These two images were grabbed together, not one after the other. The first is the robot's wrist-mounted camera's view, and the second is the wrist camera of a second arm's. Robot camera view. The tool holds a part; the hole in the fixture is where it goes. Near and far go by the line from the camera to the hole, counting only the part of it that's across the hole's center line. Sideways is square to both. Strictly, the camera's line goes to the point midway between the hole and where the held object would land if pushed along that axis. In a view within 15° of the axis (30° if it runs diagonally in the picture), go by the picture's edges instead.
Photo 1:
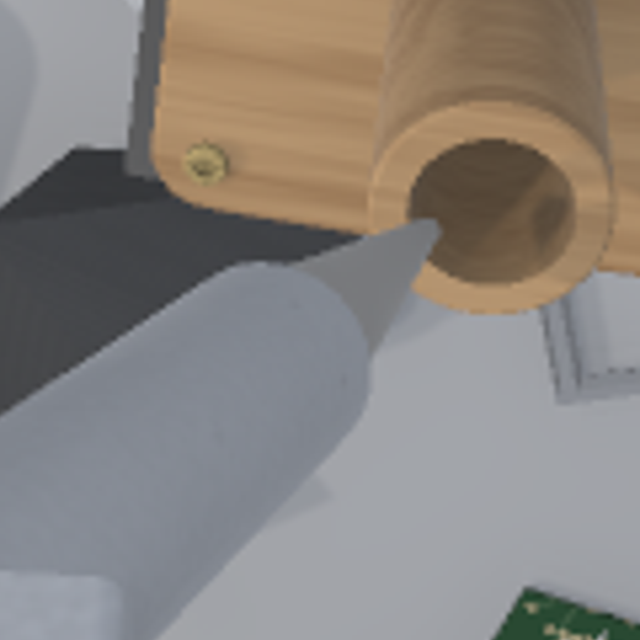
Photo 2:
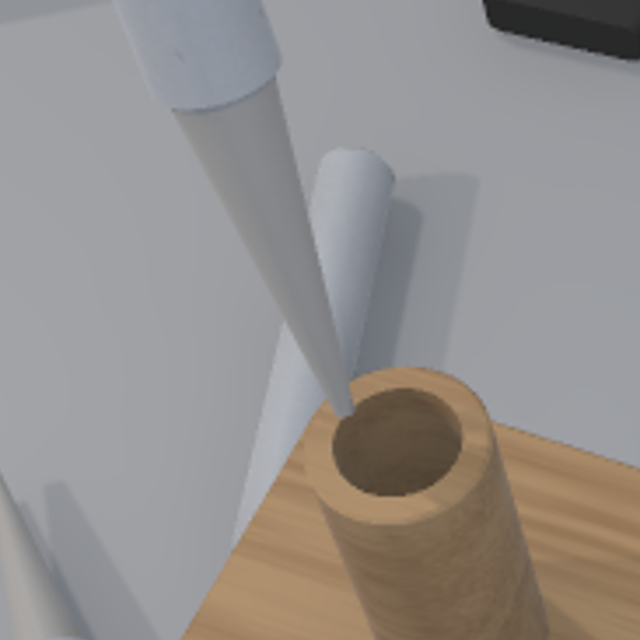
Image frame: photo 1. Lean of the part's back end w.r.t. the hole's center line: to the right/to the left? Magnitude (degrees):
13° left
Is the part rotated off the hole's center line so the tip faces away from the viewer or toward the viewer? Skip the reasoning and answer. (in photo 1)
away
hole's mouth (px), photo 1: (491, 214)
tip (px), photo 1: (426, 230)
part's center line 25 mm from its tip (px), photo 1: (329, 314)
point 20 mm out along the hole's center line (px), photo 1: (491, 363)
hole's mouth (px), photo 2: (397, 442)
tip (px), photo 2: (345, 411)
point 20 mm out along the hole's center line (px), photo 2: (354, 319)
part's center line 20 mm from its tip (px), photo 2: (278, 236)
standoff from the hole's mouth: 3.3 mm
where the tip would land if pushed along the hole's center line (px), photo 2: (352, 430)
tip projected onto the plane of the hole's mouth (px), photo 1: (428, 208)
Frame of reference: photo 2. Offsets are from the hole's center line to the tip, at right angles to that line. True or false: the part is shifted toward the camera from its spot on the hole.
False
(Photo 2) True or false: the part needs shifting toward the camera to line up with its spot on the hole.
True
